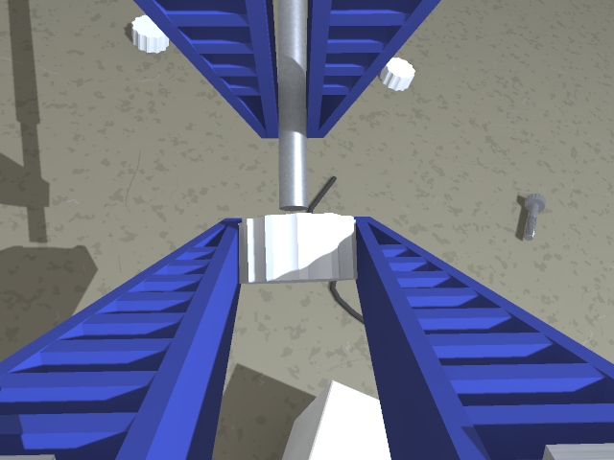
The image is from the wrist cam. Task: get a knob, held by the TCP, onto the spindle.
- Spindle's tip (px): [293, 208]
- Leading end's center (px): [297, 222]
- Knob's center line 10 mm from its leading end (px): [298, 266]
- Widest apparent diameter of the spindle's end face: 29 px
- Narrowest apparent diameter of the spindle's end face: 5 px
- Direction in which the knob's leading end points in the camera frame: [-0.04, -0.99, 0.13]
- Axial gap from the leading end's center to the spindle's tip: 3.0 mm
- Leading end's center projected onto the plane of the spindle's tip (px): [296, 209]
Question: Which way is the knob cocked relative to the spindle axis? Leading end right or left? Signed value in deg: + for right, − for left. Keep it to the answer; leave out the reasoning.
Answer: -1
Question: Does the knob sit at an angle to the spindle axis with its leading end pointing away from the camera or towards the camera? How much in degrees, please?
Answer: 1° towards
